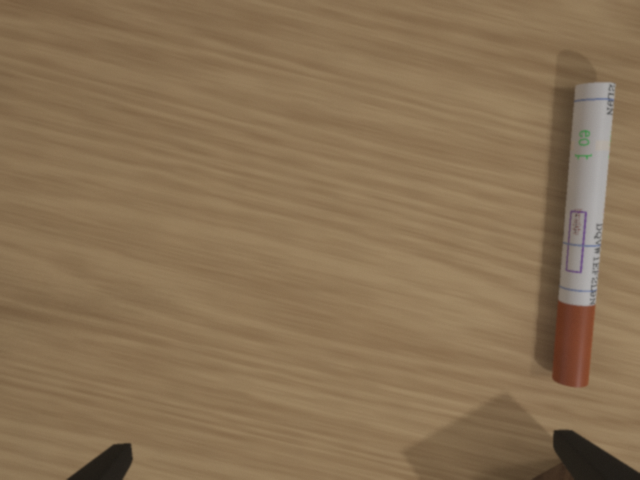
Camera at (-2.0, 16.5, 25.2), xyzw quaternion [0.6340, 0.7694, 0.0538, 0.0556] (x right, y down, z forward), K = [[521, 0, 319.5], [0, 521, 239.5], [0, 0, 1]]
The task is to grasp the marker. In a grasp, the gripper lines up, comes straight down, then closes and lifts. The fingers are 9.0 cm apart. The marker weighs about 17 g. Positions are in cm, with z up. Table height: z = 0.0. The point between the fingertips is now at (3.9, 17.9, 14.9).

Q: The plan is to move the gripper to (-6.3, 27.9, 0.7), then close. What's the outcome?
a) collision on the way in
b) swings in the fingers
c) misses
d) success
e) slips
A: d

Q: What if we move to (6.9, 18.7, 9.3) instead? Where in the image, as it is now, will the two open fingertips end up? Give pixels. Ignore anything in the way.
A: (205, 444) and (479, 436)

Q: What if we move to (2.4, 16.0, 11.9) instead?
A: (110, 325) and (449, 313)
